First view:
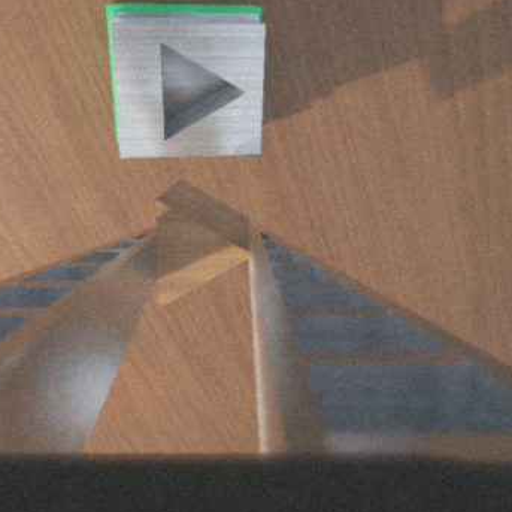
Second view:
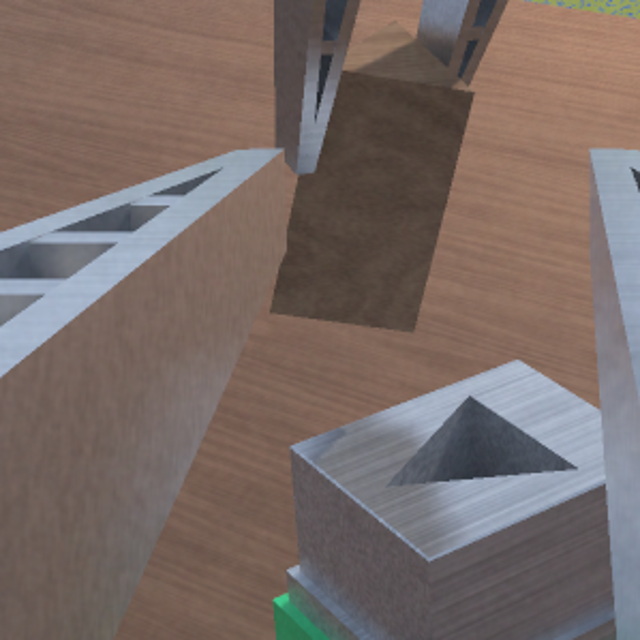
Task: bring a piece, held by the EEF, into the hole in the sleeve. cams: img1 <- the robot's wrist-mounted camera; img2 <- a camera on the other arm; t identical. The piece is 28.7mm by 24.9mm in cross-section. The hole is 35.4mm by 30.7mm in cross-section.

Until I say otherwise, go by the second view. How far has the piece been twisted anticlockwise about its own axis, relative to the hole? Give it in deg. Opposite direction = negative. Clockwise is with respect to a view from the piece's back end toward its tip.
0
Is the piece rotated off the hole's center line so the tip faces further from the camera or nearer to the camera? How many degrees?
Further, 9°
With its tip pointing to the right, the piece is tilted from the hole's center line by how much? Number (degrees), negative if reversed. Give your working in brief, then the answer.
Tip at (342,298)
50 mm back along its center line: (392,82)
If it were straight, that would be at (324,63)
The difference has a component of 66.5 px to the right
At about 5.27 px/mm, that's 66.5 / 5.27 = 12.6 mm
Its back end leans asin(12.6 / 50) = 15° that way, so its tip points to the left
=> -15
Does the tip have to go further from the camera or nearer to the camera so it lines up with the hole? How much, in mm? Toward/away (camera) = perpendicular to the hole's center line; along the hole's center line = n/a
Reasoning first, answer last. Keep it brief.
Tip at (342,298), hole at (478,448)
Gap along the axis ≈ 16.1 mm
Pushed straight in, it lands at (347,370)
Its miss has a component of 88.4 px further from the camera
Scale that way ≈ 2.55 px/mm
Offset = 88.4 / 2.55 = 34.7 mm
=> Nearer, 34.7 mm
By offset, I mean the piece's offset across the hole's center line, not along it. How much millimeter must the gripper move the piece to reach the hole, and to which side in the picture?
24.3 mm to the right
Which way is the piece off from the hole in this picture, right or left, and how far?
Left, 24.3 mm
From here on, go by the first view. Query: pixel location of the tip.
(203,217)
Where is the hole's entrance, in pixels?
(190,93)
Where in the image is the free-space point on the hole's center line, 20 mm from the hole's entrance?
(194,105)
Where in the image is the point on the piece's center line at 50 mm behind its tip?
(190,250)
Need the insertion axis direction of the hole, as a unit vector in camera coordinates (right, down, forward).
[-0.14, -0.39, 0.91]
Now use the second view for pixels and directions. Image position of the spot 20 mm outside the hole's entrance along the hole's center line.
(473,352)
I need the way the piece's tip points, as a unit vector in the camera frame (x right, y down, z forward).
[-0.24, 0.88, 0.42]
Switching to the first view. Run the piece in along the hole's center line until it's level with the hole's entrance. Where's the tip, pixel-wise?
(200,200)
